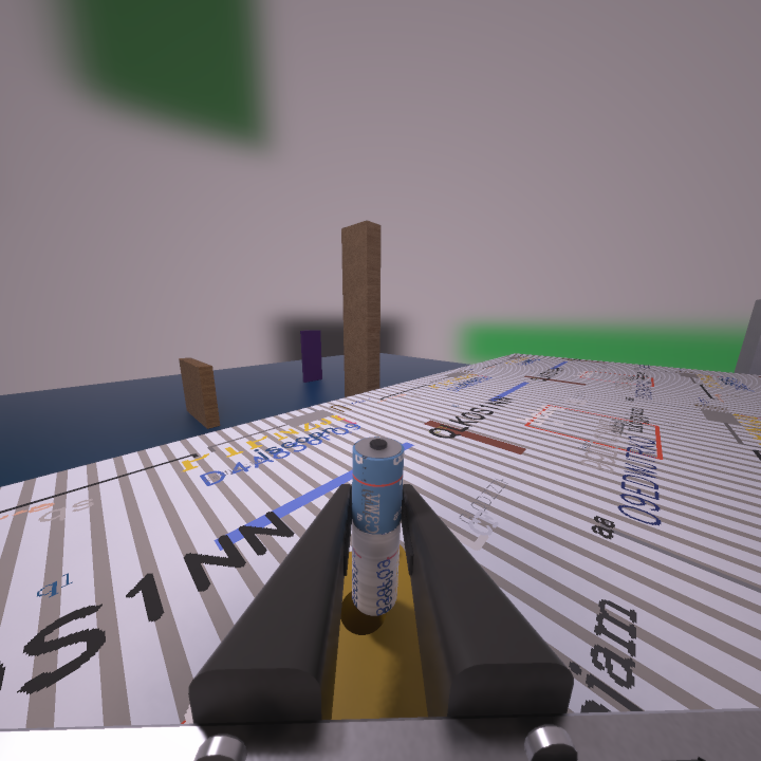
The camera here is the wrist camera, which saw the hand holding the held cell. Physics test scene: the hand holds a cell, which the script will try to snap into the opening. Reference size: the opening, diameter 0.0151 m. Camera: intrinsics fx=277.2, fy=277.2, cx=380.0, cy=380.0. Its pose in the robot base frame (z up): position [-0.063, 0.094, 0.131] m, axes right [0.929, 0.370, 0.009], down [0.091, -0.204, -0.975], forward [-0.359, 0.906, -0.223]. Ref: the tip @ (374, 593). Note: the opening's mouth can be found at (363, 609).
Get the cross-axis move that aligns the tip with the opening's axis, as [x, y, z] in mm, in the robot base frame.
[-3.7, -0.4, 0.0]

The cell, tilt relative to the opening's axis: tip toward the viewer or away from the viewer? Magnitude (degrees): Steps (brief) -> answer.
If it were straight, the cell would be seen about 40° from end-on
It's seen about 40° from end-on
Its back end leans 40 - 40 = 0°
Answer: 0°

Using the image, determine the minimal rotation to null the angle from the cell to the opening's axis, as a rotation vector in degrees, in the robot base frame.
[1, -1, 0]

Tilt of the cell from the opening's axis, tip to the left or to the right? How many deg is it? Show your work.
Tip at (374, 593)
50 mm back along its center line: (378, 446)
If it were straight, that would be at (375, 446)
The difference has a component of 3.2 px to the right
At about 3.63 px/mm, that's 3.2 / 3.63 = 0.9 mm
Its back end leans asin(0.9 / 50) = 1° that way, so its tip points to the left
Answer: 1° left

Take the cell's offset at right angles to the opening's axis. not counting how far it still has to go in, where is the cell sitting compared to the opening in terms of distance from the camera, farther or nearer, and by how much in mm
nearer, 1.1 mm

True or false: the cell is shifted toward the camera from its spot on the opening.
True

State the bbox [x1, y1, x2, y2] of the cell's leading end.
[351, 573, 397, 616]

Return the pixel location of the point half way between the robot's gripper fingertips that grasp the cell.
(376, 491)

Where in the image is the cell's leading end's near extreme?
(375, 616)

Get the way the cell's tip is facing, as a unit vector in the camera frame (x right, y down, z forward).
[-0.03, 0.98, 0.22]

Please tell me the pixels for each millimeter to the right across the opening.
3.1

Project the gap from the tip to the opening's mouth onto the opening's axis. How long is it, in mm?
7.7 mm

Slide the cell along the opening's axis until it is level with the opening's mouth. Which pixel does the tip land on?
(374, 612)
